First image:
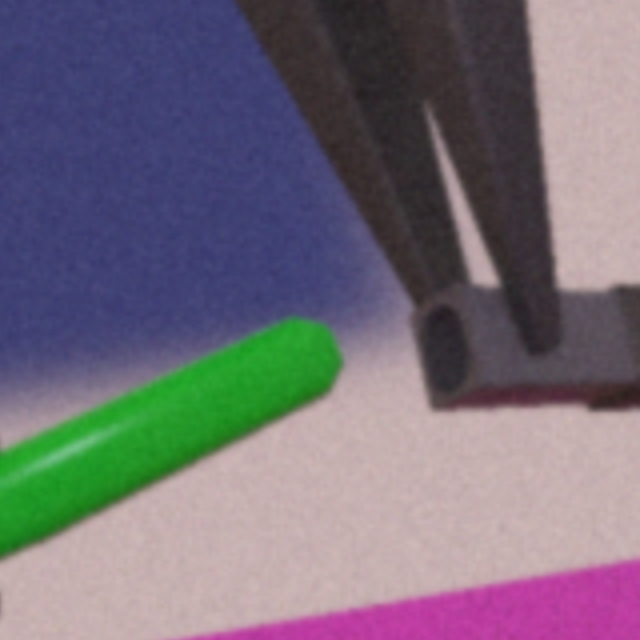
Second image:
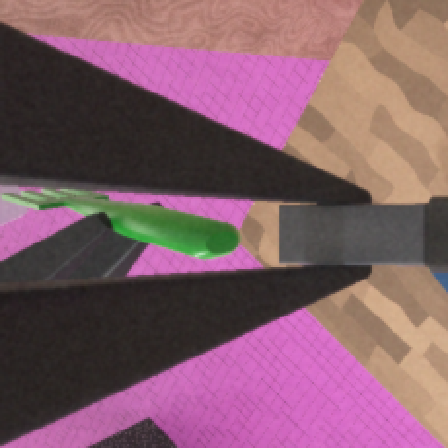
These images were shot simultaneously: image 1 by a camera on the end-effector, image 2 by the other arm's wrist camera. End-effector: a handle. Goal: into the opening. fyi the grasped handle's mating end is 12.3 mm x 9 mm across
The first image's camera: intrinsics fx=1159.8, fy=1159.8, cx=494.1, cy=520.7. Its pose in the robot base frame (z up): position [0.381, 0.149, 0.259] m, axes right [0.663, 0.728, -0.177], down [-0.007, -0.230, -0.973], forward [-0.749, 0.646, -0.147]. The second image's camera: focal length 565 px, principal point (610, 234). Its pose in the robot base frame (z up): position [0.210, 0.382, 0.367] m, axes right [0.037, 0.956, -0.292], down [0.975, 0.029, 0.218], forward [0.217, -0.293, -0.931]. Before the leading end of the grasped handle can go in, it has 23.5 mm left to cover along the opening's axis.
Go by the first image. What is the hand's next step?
Tilt the handle's back end 22° toward the top of the picture, pivoting on its leading end. Twist it 15° anticlockwise, as seen from its back end. Move the handle 2.2 mm further from the camera. Then push it straight in.

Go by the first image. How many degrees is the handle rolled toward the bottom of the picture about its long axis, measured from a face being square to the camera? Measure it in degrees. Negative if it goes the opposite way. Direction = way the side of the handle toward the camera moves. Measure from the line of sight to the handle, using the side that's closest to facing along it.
9

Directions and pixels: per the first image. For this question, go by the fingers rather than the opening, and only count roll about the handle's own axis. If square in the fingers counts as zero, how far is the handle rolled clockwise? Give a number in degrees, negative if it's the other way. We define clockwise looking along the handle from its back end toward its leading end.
3
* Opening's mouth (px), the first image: (444, 349)
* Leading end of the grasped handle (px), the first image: (328, 347)
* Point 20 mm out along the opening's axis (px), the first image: (340, 349)
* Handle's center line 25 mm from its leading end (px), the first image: (183, 418)
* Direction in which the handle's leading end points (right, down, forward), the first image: [0.70, -0.46, 0.55]
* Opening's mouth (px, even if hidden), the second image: (304, 234)
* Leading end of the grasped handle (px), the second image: (222, 242)
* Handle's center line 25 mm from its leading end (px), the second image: (176, 230)
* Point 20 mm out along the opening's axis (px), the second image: (233, 234)
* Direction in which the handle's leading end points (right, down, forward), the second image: [0.86, 0.13, -0.50]
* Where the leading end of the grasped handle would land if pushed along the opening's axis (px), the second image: (306, 243)
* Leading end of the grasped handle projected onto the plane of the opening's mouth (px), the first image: (453, 348)
